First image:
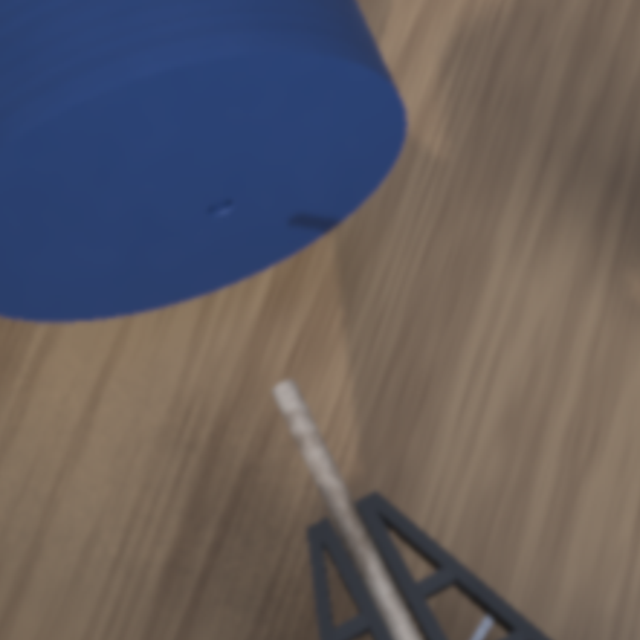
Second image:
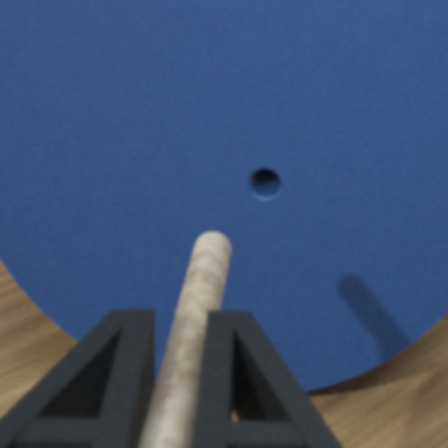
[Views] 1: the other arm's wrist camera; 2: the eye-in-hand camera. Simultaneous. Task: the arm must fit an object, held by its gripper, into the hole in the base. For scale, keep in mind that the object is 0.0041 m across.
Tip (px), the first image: (283, 386)
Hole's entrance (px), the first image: (220, 208)
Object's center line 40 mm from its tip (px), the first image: (390, 608)
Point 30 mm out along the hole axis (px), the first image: (278, 355)
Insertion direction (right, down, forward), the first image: [-0.37, -0.87, 0.34]
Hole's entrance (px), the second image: (265, 184)
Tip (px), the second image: (212, 249)
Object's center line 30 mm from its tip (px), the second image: (176, 401)
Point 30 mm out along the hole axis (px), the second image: (235, 284)
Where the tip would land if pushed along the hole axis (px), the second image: (256, 129)
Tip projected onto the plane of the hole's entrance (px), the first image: (207, 189)
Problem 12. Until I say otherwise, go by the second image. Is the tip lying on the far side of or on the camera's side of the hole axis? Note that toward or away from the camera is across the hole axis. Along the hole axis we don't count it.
Camera's side
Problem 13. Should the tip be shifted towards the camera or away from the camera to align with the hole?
Away
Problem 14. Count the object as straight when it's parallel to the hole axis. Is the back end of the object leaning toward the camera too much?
Yes
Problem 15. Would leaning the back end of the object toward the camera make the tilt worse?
Yes
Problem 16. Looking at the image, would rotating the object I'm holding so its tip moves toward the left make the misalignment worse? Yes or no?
Yes
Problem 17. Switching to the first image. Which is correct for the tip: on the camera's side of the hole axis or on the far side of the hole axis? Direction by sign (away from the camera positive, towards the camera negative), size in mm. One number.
-9
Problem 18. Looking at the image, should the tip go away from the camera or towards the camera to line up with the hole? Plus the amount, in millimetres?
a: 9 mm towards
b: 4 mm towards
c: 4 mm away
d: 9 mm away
d
